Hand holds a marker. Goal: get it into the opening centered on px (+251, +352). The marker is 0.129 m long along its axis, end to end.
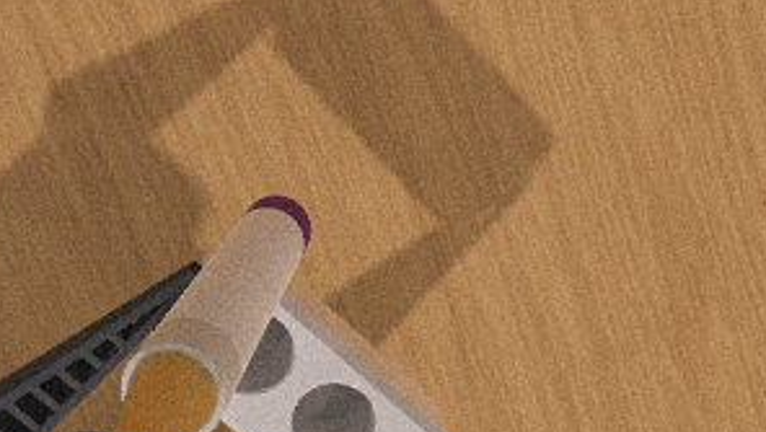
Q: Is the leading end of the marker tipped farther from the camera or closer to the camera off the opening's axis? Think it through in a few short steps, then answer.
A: Leading end at (277, 228)
50 mm back along its center line: (234, 296)
If it were straight, that would be at (291, 305)
The difference has a component of 13.8 px closer to the camera
At about 5.56 px/mm, that's 13.8 / 5.56 = 2.5 mm
Its tail end leans asin(2.5 / 50) = 3° that way, so its leading end points farther from the camera
So: Farther
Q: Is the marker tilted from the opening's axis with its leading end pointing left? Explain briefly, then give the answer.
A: Leading end at (277, 228)
50 mm back along its center line: (234, 296)
If it were straight, that would be at (291, 305)
The difference has a component of 56.0 px left
At about 5.86 px/mm, that's 56.0 / 5.86 = 9.6 mm
Its tail end leans asin(9.6 / 50) = 11° that way, so its leading end points right
So: No
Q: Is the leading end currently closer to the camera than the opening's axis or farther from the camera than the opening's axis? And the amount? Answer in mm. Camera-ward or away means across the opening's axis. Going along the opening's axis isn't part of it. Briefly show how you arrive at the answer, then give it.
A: Leading end at (277, 228), opening at (251, 352)
Gap along the axis ≈ 3.4 mm
Pushed straight in, it lands at (276, 223)
Its miss has a component of 124.8 px closer to the camera
Scale that way ≈ 4.41 px/mm
Offset = 124.8 / 4.41 = 28.3 mm
So: 28.3 mm closer
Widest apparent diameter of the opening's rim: 85 px
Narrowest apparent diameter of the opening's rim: 79 px
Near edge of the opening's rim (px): (246, 312)
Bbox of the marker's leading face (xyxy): [248, 199, 307, 256]
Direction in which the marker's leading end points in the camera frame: [0.21, -0.23, 0.95]
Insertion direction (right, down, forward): [0.01, -0.26, 0.97]
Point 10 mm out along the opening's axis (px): (253, 369)
